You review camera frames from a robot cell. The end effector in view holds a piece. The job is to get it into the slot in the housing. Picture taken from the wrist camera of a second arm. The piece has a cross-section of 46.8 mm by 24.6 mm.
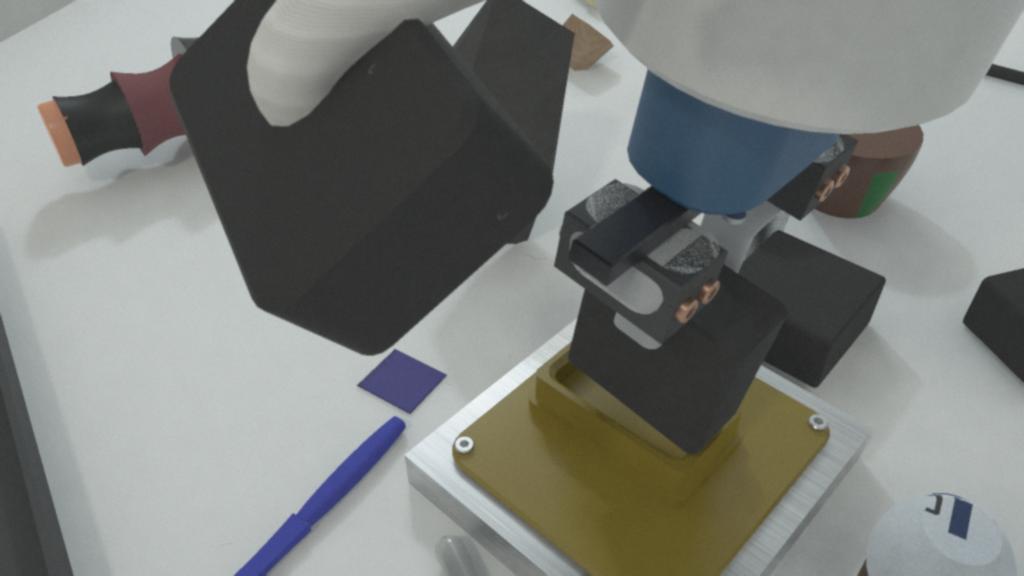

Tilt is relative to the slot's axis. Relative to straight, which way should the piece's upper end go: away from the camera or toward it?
Its upper end should go away from the camera.
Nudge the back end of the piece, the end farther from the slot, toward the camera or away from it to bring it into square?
Away from it
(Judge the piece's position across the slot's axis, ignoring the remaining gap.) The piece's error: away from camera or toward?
Toward the camera.
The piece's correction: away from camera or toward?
Away from the camera.
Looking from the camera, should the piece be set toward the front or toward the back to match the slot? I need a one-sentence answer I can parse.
It should be set toward the back.
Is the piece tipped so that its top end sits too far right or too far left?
right
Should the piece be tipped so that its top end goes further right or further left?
left
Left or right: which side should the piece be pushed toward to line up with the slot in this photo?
left
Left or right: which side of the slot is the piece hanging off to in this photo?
right
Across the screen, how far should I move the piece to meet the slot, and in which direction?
3.5 mm to the left
